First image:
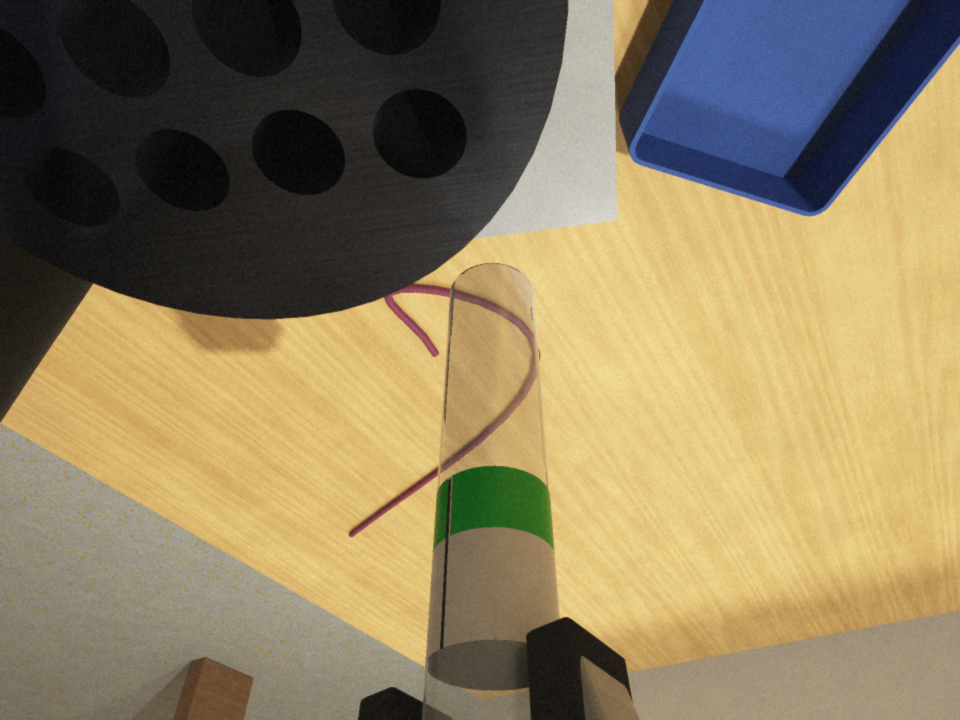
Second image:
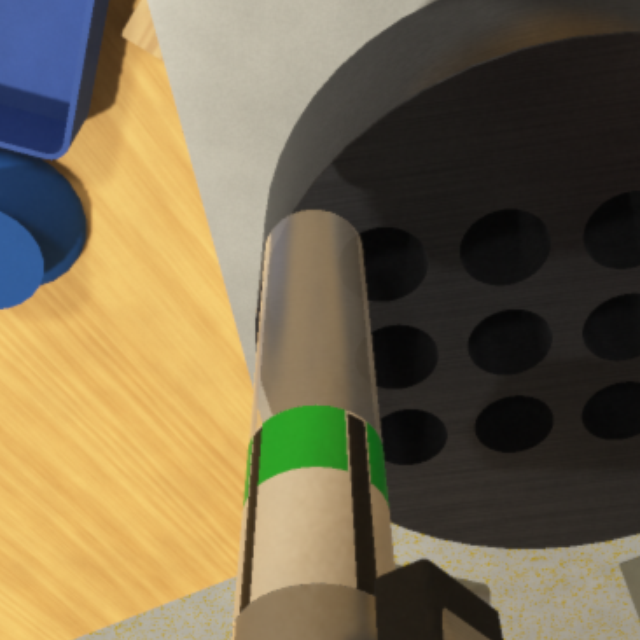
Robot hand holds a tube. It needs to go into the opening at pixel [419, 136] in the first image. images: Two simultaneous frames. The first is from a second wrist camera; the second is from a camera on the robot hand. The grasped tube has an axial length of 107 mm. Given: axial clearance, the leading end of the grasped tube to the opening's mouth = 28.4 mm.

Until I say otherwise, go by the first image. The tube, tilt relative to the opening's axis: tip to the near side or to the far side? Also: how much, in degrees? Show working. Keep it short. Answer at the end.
Tip at [491, 294]
50 mm back along its center line: [493, 484]
If it were straight, that would be at [493, 484]
The difference has a component of 0.0 px to the near side
At about 3.41 px/mm, that's 0.0 / 3.41 = 0.0 mm
Its rear end leans asin(0.0 / 50) = 0° that way
Answer: 0 degrees
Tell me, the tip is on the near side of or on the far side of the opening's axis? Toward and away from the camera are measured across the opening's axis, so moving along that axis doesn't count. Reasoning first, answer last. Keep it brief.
The first image: tip at [491, 294], opening at [419, 136]
The second image: tip at [313, 248], opening at [383, 265]
Let g be the gap along the axis, d the offset away from the first image's camera, and s the offset to the right in the first image
s ≈ 18.5 mm
In the first image it looks 29.7 mm out along the axis: 0.45 g + 0.89 d - 0.12 s = 29.7
In the second image it looks -5.0 mm out along the axis: 0.56 g - 0.8 d - 0.2 s = -5.0
Solving: g = 28.4 mm, d = 21.5 mm
Answer: Far side
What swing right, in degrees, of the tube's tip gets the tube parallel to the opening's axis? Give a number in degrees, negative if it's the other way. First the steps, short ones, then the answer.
Tip at [491, 294]
50 mm back along its center line: [493, 484]
If it were straight, that would be at [493, 484]
The difference has a component of 0.0 px right
At about 5.94 px/mm, that's 0.0 / 5.94 = 0.0 mm
Its rear end leans asin(0.0 / 50) = 0° that way
Answer: 0
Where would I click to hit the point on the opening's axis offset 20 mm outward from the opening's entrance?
[412, 181]
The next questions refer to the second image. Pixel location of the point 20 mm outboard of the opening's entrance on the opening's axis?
[390, 316]
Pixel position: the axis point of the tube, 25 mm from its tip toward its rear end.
[314, 329]
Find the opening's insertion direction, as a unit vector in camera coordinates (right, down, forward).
[-0.01, -0.52, 0.85]
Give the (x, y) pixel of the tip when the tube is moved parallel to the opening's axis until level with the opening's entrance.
[313, 180]
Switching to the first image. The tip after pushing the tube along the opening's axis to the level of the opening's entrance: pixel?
[491, 222]
